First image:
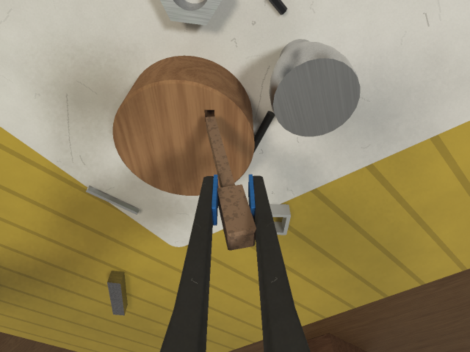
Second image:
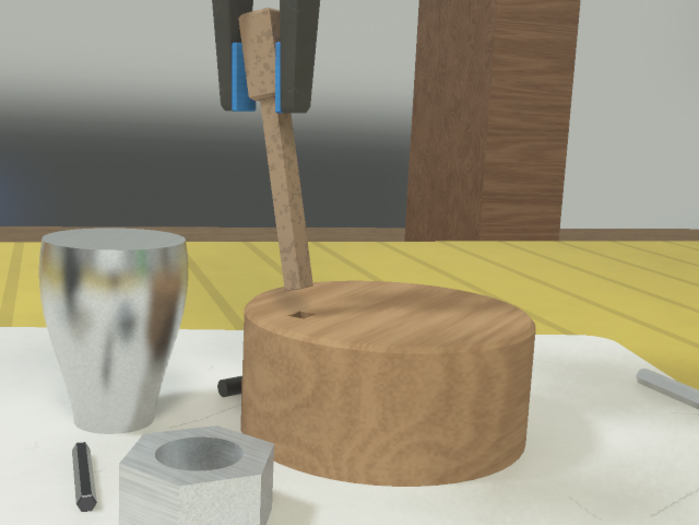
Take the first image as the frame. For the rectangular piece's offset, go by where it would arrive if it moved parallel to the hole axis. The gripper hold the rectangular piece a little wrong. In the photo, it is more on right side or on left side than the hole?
Right side

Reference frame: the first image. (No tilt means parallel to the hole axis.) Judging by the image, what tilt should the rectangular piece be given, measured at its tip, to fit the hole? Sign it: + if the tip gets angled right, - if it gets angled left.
12°

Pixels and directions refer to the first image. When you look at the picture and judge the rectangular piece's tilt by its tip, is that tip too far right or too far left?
The tip is too far left.
